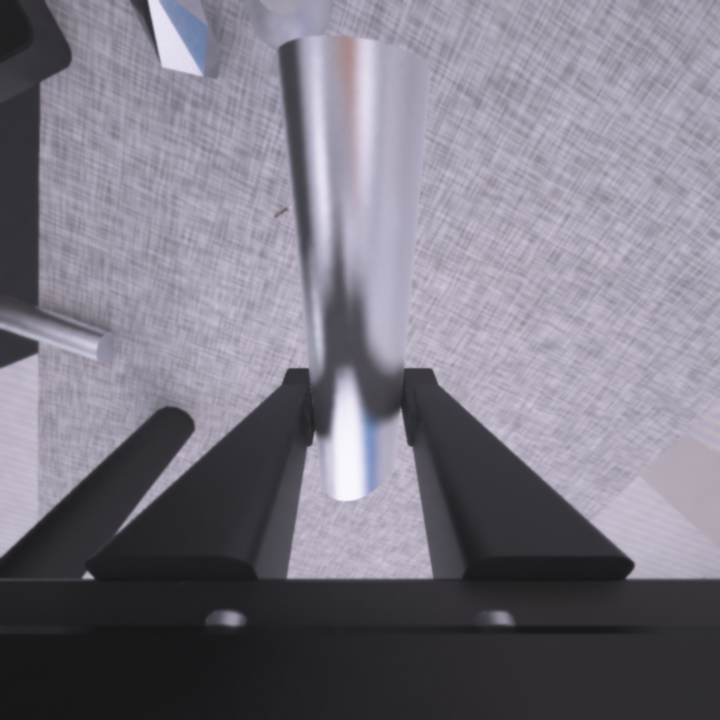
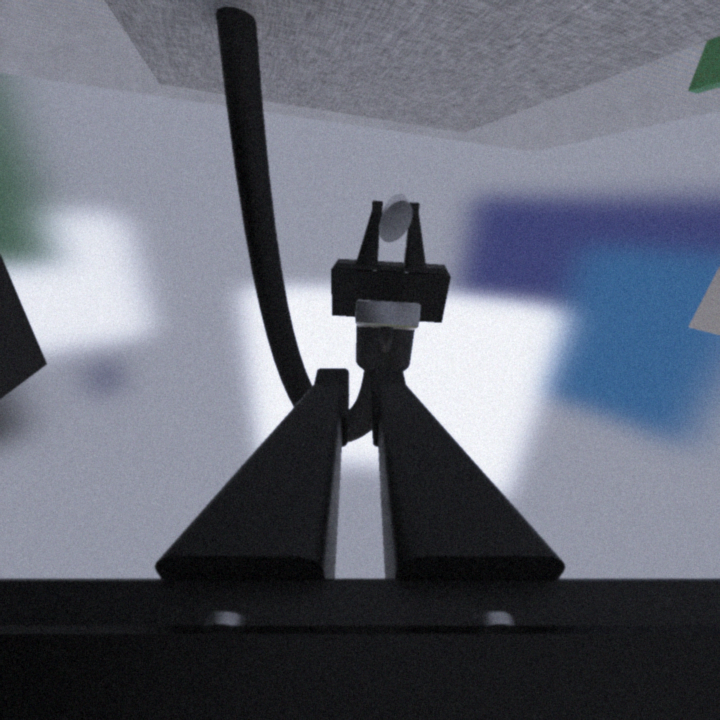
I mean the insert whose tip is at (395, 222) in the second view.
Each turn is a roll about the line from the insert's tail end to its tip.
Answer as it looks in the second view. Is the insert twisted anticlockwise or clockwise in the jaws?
clockwise
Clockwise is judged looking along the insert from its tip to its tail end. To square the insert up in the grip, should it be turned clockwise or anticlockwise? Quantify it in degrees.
30° anticlockwise
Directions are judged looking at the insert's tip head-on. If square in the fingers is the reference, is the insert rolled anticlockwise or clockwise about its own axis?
clockwise
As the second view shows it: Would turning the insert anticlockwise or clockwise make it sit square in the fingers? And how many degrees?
30° anticlockwise
